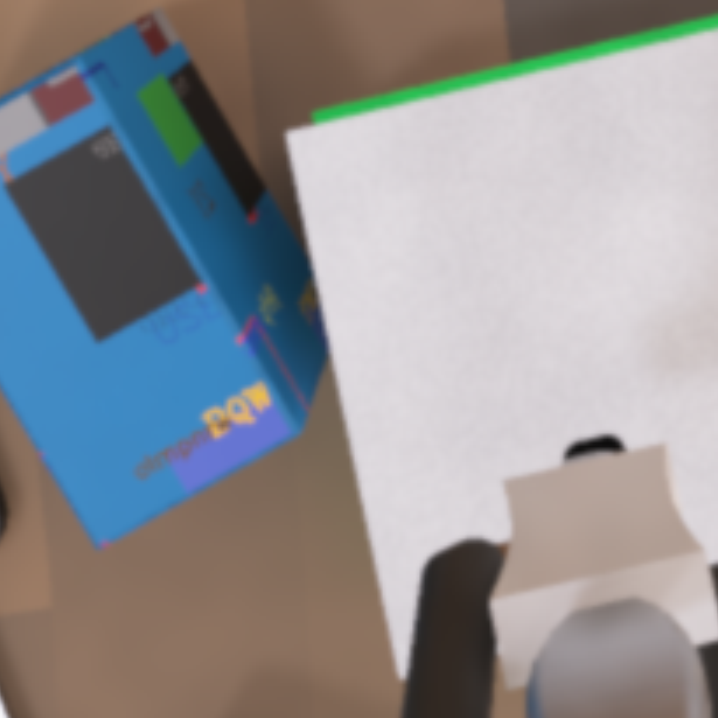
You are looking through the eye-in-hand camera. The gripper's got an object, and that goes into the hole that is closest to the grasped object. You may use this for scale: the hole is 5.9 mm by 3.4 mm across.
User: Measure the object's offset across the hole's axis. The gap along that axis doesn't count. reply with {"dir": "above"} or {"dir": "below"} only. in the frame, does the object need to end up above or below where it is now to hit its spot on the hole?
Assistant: {"dir": "below"}
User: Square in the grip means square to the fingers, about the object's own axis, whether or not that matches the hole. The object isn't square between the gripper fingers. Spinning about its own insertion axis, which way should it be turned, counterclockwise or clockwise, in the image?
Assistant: clockwise
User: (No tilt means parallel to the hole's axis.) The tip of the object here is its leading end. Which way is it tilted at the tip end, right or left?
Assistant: left
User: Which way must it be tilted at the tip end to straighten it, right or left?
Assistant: right
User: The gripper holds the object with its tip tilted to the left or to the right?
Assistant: The tip is tilted to the left.
